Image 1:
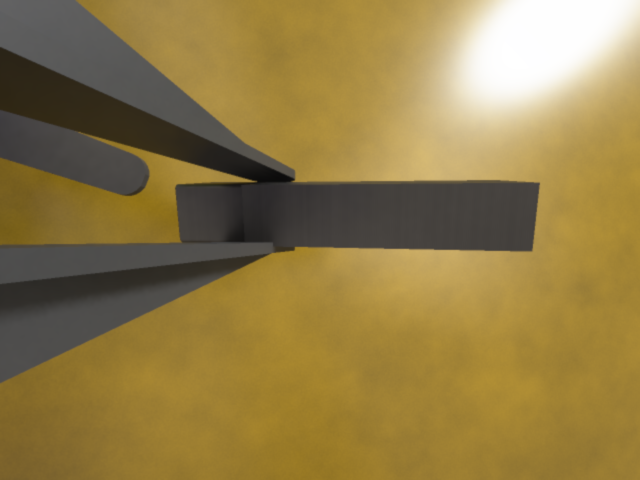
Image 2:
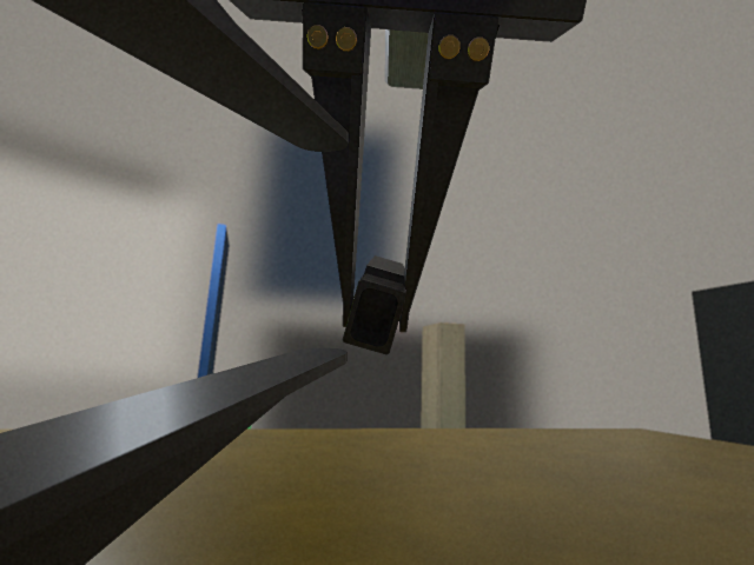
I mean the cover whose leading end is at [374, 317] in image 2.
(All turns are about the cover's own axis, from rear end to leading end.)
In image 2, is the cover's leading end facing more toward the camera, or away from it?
Toward
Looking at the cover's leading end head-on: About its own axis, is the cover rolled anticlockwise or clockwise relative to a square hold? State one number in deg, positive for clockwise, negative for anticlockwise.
11
